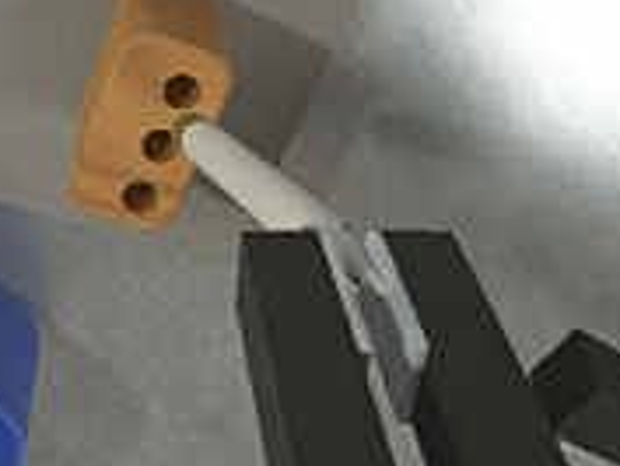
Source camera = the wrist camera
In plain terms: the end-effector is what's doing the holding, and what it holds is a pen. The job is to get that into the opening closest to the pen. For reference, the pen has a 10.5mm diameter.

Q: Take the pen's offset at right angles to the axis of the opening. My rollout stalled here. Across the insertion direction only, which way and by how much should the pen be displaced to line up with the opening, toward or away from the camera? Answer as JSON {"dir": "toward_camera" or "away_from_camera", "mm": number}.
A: {"dir": "toward_camera", "mm": 5.2}
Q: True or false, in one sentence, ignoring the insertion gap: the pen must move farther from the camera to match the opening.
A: False, it must not move farther from the camera.
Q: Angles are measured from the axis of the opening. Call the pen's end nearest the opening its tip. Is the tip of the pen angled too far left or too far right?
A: Too far left
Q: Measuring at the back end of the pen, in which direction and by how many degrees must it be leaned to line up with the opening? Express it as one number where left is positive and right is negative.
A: +15°
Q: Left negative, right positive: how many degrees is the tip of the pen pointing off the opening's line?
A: -15°
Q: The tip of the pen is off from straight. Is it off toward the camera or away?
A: away
